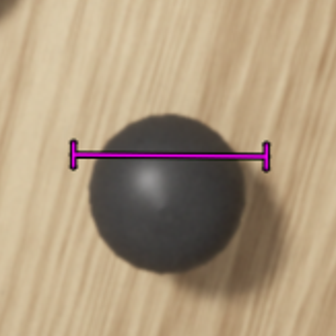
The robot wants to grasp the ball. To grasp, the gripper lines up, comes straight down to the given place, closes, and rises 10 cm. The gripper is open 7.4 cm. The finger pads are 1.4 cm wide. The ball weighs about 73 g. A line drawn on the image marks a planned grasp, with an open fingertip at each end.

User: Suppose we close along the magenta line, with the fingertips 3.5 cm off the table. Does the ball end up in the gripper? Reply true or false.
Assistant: true
